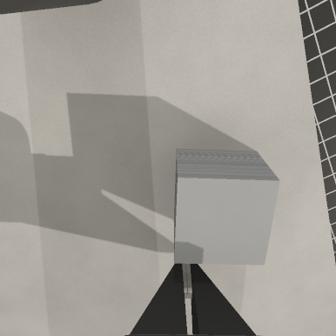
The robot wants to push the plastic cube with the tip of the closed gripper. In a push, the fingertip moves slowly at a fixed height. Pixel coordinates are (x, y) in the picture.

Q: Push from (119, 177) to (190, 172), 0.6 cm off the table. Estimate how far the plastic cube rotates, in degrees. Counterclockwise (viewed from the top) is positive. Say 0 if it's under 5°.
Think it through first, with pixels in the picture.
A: In the picture, it goes mostly right.
The center of mass is at (218, 203). Projected to the push's height, it's at (214, 192).
The push's line passes above the center of mass.
Pushing right, above the center of mass, turns it clockwise.
Answer: -7
